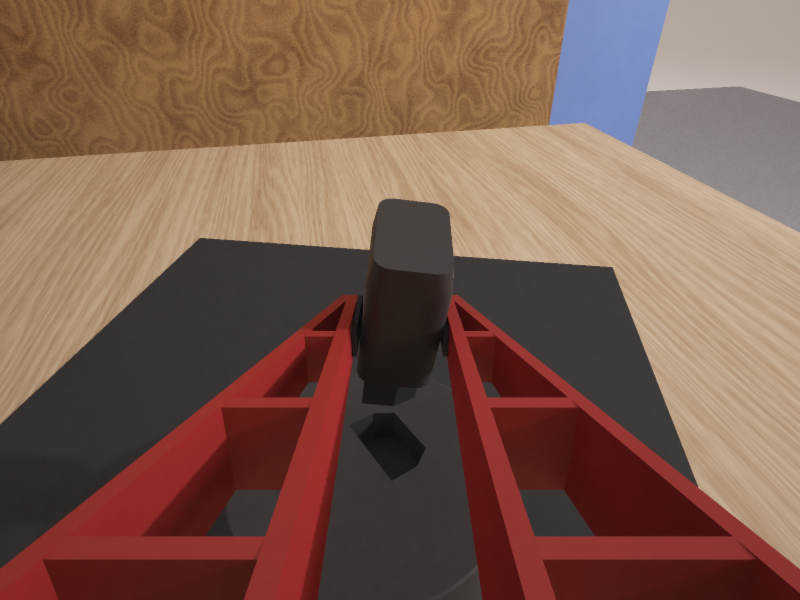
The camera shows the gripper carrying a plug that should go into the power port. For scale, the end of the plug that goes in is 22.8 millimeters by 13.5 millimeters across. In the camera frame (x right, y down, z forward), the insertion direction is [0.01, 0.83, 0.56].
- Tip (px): (389, 371)
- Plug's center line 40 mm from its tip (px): (410, 254)
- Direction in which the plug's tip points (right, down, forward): [-0.12, 0.73, 0.67]
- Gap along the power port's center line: 22.7 mm
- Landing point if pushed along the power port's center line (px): (391, 428)
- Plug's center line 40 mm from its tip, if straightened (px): (386, 239)
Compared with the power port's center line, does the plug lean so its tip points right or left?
Left
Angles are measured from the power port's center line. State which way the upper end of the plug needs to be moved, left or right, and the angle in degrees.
Left, 7 degrees
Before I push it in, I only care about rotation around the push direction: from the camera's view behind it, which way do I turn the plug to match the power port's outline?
Counterclockwise
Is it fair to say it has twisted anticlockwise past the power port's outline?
No
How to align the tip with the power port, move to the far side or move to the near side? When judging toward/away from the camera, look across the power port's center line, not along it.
Near side
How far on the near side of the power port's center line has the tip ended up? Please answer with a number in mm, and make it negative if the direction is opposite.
-4.5
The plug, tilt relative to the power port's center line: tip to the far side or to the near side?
Far side
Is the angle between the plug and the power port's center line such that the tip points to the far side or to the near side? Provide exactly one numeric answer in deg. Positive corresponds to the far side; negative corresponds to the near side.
9
